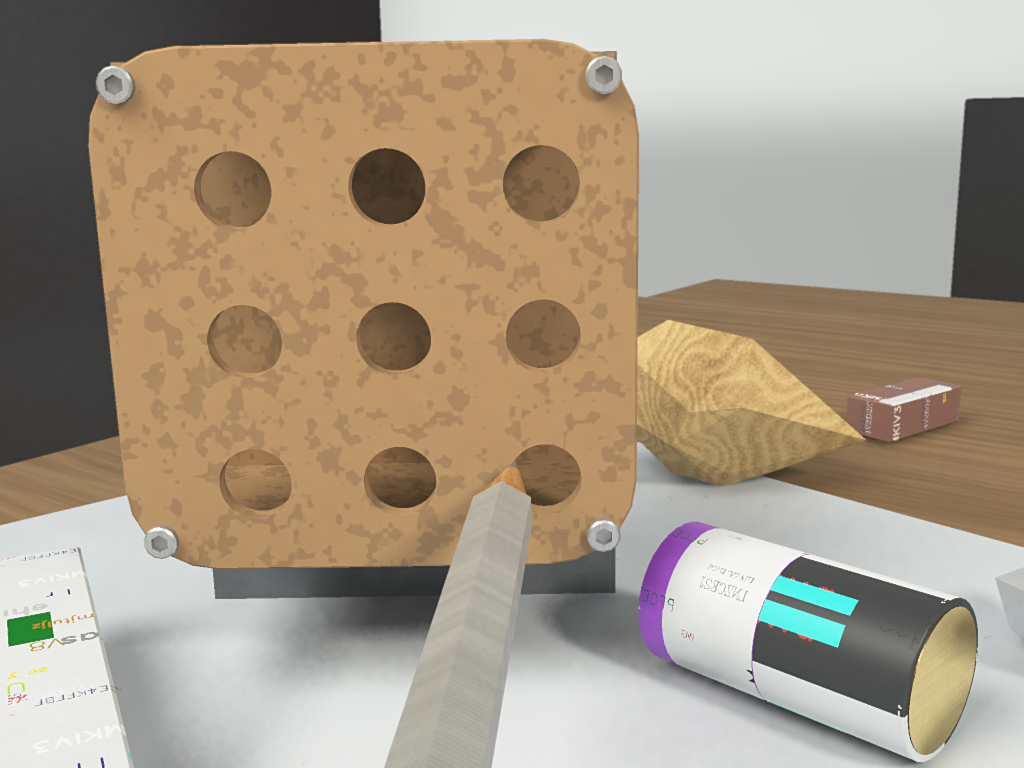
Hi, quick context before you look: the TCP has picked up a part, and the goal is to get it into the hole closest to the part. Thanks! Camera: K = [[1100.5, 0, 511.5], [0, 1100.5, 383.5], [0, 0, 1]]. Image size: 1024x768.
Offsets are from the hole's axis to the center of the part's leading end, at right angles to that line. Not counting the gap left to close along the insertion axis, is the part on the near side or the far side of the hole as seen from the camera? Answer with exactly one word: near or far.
near
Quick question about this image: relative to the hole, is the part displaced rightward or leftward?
It's displaced leftward.
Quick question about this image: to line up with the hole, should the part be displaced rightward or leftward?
It should be displaced rightward.
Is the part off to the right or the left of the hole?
It's off to the left.
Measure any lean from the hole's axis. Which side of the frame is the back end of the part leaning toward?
Left
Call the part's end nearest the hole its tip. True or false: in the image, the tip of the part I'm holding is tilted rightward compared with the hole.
True
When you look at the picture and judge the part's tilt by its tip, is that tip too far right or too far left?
The tip is too far right.
